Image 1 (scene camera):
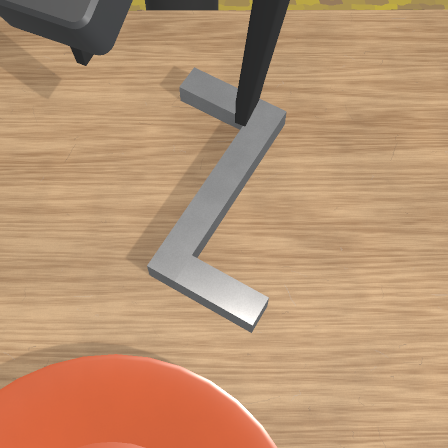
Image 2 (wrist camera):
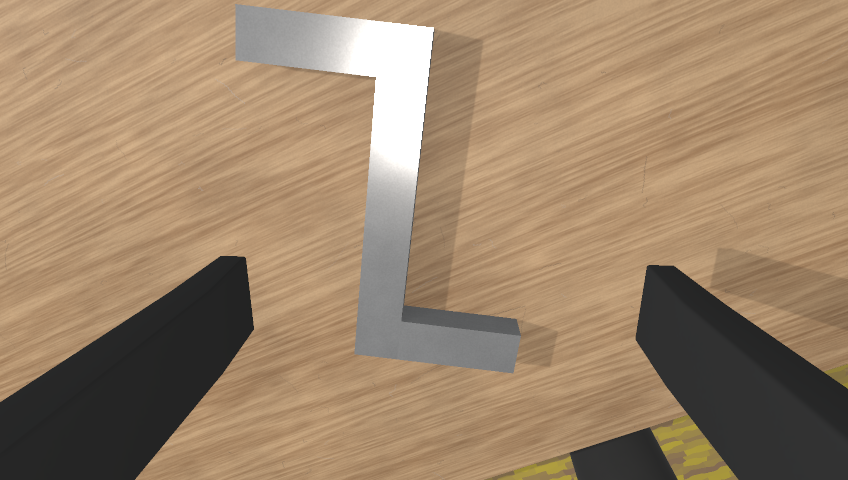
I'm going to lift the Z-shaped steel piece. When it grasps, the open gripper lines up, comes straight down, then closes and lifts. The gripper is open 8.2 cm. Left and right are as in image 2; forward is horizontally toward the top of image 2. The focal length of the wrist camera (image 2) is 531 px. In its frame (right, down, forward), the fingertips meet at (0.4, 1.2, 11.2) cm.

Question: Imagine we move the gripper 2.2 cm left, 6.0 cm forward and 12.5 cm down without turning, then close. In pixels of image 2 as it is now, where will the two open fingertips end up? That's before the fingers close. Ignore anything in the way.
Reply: (288, 19) and (495, 20)

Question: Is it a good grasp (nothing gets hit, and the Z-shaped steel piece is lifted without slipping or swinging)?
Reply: No

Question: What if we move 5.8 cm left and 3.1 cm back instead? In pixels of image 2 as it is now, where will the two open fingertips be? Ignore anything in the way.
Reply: (24, 407) and (368, 418)

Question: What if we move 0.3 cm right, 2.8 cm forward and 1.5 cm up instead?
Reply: (217, 184) and (710, 192)

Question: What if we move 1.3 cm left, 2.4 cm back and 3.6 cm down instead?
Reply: (259, 315) and (540, 322)

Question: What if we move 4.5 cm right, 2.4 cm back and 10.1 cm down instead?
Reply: (455, 241) and (661, 246)

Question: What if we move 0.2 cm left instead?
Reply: (240, 294) and (630, 303)

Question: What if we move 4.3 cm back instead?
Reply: (269, 455) and (615, 467)

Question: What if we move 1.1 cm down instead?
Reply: (266, 274) and (624, 282)

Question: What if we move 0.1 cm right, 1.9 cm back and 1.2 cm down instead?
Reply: (277, 343) and (615, 353)
